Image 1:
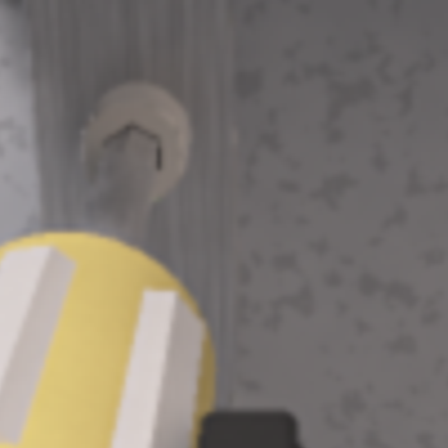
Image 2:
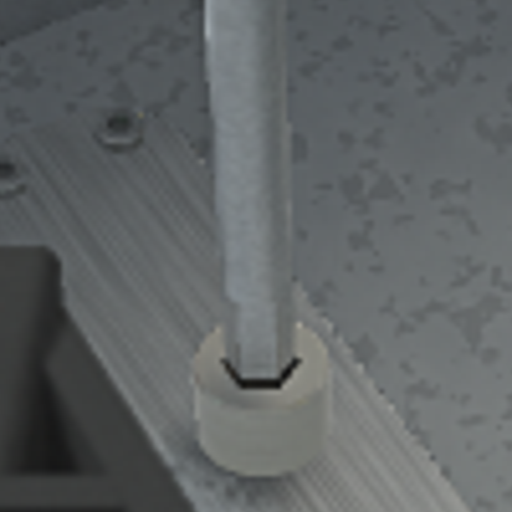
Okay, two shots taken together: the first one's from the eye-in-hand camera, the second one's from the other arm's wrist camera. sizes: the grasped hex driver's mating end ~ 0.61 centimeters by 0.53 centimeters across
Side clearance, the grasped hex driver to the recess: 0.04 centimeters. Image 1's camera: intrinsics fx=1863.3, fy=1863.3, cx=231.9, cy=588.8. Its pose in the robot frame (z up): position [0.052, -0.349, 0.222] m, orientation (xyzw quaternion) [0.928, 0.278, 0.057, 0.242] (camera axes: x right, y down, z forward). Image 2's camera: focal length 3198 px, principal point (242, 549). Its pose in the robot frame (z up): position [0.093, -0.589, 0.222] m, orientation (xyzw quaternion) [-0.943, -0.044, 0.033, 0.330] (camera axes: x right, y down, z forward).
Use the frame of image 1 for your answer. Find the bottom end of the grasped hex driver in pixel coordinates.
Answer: (133, 153)
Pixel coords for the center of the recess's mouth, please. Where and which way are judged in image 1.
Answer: (133, 154)
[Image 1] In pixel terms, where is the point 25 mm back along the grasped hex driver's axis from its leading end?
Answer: (114, 222)
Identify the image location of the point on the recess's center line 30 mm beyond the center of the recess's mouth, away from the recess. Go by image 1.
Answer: (110, 239)
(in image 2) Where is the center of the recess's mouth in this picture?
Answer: (260, 362)
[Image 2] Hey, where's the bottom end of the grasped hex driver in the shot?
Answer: (260, 359)
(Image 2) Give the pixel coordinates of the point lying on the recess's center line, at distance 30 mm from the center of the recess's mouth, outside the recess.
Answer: (249, 106)
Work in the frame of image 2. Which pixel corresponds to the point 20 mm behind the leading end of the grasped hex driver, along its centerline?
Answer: (252, 194)
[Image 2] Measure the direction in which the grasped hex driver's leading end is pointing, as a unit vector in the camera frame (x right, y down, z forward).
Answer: [0.03, 0.62, 0.78]
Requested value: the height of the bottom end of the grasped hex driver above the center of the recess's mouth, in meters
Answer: 0.0002
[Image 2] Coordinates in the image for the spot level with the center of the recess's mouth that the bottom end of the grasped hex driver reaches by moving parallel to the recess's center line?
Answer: (260, 360)
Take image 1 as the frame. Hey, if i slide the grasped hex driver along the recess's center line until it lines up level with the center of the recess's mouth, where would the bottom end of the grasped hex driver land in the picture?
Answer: (133, 152)
